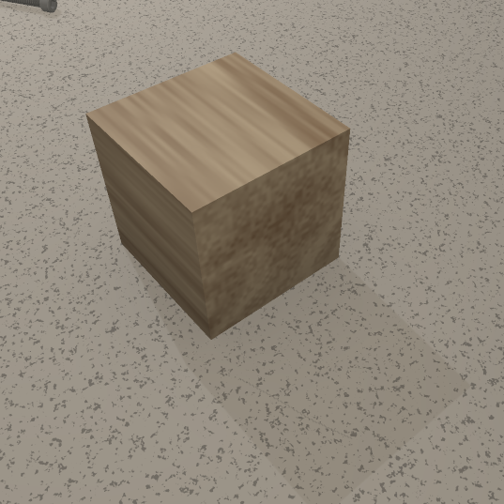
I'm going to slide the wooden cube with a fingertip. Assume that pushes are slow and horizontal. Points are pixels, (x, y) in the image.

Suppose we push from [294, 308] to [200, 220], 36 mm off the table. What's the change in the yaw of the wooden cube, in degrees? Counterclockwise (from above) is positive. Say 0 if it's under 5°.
-26
